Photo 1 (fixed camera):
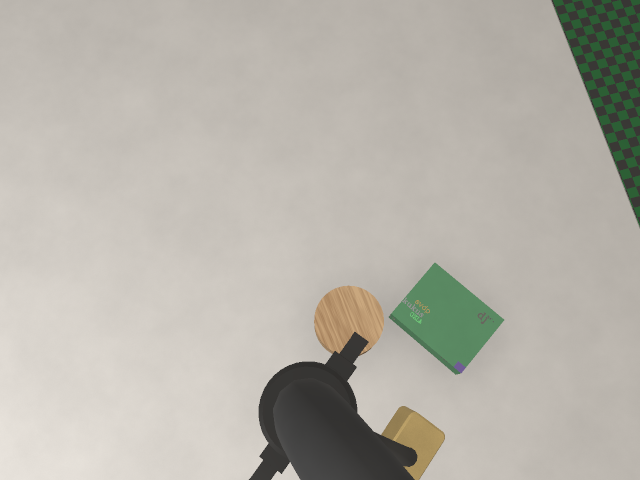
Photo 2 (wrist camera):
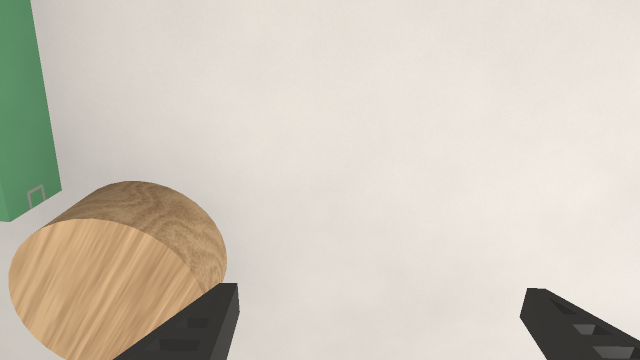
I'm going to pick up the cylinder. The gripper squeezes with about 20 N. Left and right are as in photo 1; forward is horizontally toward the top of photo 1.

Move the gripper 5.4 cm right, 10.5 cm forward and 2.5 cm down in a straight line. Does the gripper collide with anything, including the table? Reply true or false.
true
